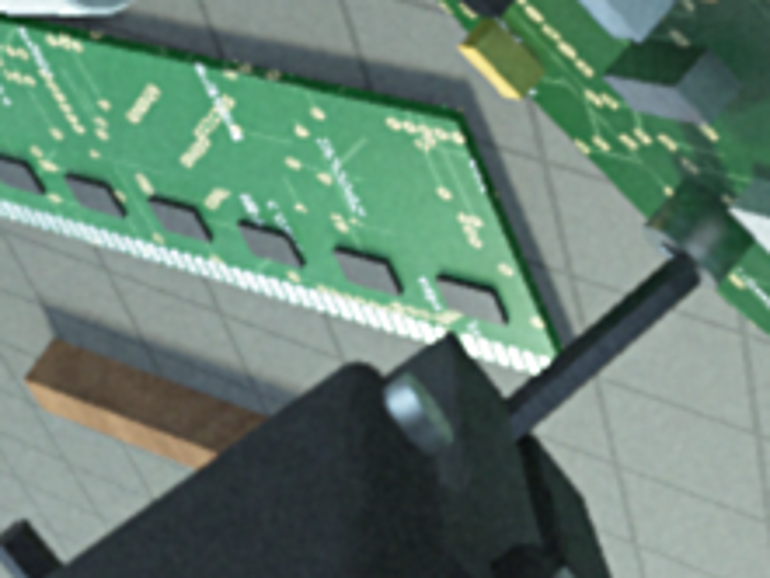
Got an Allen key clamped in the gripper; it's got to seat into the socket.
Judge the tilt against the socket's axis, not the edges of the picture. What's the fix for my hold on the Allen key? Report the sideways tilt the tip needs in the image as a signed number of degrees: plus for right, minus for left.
-8°
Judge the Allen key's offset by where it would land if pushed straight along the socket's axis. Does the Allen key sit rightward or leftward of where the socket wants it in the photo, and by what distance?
Rightward, 1.2 mm
